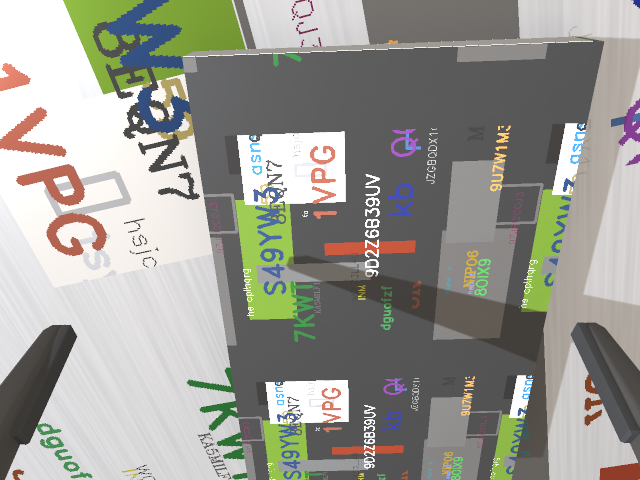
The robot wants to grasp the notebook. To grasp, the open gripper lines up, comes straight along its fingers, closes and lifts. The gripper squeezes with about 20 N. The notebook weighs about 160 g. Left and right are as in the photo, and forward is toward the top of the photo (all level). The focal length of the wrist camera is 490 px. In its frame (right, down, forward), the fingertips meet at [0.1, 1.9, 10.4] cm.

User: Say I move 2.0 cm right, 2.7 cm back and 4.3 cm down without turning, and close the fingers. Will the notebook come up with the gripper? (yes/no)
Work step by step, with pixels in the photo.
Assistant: Open fingertips: [217, 313] and [551, 312]
Their height above the table: 0.8 cm
Way in: clear.
The fingers overlap it by 0.6 cm from their tips.
Width at the pads: 9.8 cm
Once gripped, the pads press on it head-on.
Weight: about 160 g
Center of mass: [381, 305]
The pads can hold that.
Answer: yes

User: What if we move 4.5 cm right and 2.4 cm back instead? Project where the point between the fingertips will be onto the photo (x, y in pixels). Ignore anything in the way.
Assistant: [513, 412]

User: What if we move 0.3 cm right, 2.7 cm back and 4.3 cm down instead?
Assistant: [333, 312]
